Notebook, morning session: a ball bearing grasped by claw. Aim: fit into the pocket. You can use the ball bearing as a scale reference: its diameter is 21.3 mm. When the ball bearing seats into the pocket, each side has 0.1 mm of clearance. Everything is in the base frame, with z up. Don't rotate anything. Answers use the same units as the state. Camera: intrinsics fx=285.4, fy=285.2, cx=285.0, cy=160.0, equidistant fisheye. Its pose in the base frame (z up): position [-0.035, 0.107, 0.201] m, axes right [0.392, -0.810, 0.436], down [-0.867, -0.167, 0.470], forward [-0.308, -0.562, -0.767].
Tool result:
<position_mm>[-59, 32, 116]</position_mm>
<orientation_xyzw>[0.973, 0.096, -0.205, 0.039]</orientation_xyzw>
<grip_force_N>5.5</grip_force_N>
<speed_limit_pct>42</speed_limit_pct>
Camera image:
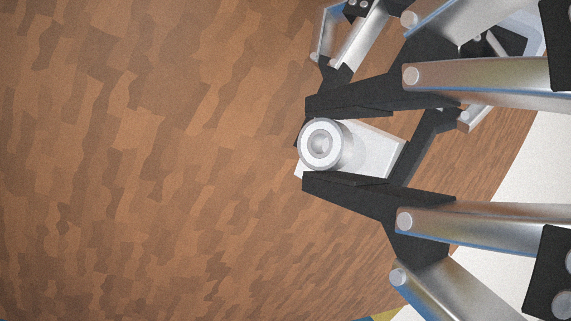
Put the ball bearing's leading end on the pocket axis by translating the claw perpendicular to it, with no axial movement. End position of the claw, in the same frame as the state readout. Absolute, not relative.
[-64, 33, 113]
